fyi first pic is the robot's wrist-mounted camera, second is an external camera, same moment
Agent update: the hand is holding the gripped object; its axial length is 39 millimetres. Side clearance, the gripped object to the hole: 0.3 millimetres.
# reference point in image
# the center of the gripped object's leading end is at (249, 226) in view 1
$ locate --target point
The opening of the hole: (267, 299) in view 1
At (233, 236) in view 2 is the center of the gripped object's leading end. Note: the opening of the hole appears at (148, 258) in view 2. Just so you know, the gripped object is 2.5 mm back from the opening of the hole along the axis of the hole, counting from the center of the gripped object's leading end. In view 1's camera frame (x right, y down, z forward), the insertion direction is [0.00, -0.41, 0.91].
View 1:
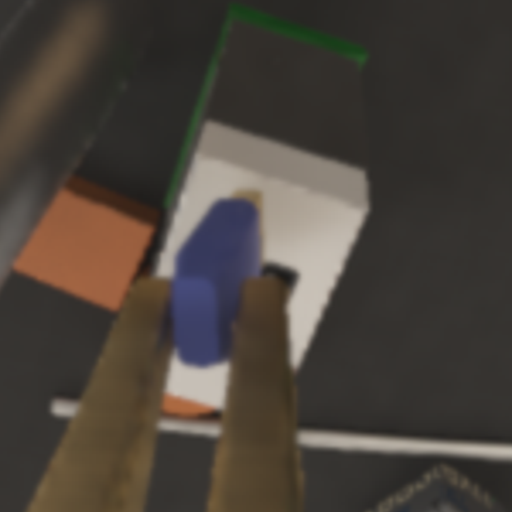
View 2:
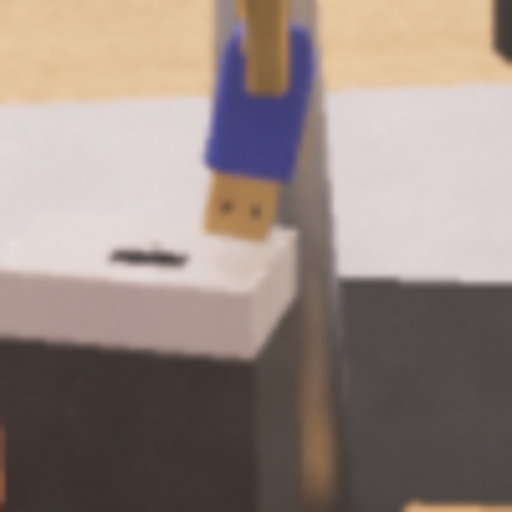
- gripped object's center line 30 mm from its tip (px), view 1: (210, 295)
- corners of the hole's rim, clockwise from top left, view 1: (264, 265), (293, 274), (270, 331), (242, 323)
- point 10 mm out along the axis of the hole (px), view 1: (264, 334)
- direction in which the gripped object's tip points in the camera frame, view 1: [0.09, -0.19, 0.98]
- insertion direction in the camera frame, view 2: [0.04, 0.89, 0.45]
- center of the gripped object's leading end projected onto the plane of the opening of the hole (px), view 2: (234, 249)
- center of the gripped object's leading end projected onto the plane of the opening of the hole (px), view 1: (250, 218)
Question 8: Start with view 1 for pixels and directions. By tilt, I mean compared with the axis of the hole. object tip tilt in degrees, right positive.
7
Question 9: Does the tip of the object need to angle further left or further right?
Further left
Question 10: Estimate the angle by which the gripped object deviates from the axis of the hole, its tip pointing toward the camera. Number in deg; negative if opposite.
-12
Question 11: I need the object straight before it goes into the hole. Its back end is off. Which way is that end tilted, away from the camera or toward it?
Toward the camera.
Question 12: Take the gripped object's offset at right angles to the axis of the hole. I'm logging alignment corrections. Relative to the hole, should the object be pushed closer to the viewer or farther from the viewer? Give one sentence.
It should be pushed farther from the viewer.
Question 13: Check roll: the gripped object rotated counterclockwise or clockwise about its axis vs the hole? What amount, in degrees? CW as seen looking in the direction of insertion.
counterclockwise, 21°
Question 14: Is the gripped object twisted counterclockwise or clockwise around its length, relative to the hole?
counterclockwise
